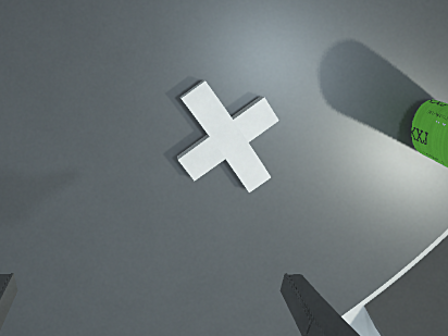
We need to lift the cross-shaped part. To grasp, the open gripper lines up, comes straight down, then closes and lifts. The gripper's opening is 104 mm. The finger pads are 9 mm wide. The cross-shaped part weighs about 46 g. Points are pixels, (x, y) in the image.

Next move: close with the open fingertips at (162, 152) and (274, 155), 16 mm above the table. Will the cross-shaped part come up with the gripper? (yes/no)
no
